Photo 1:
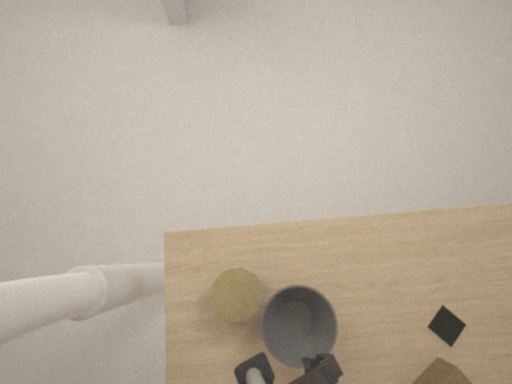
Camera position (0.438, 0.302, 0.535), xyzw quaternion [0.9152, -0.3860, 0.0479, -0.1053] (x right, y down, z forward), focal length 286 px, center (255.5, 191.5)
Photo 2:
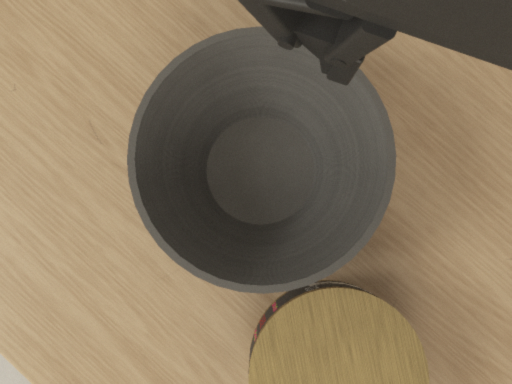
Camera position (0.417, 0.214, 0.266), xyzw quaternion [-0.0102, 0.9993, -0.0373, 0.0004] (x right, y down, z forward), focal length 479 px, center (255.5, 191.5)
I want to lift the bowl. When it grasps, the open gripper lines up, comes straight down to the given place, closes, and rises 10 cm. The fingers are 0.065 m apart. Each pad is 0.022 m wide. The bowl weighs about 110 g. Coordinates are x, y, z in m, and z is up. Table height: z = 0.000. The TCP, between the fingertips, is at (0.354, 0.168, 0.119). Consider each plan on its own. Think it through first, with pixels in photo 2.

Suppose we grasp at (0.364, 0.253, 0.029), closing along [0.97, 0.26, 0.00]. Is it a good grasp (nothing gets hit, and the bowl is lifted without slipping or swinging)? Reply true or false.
Open fingertips: (297, 327) and (426, 295)
Their height above the table: 0.029 m
Way in: a finger hits the can at (291, 358).
Answer: false

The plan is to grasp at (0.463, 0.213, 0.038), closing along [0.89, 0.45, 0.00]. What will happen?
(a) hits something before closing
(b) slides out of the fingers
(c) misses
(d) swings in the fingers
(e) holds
Open fingertips: (97, 254) and (221, 194)
Their height above the table: 0.038 m
Way in: clear.
The fingers overlap it by 0.014 m from their tips.
Width at the pads: 0.013 m
Once gripped, the pads press on it about 20° from head-on.
Weight: about 110 g
Center of mass: (260, 165), 0.055 m horizontally from the middle of where it's gripped
That's more twist than the pads can resist.
Answer: d
